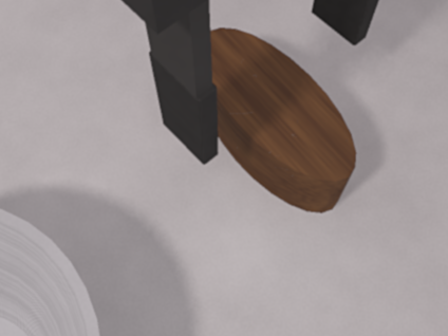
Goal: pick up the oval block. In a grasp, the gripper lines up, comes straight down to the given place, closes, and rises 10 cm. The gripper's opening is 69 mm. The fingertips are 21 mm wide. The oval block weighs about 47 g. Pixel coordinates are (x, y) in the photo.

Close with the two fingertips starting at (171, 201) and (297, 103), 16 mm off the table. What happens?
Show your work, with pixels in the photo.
Way in: a finger hits the oval block at (324, 98).
Answer: A finger hits the oval block on the way in.
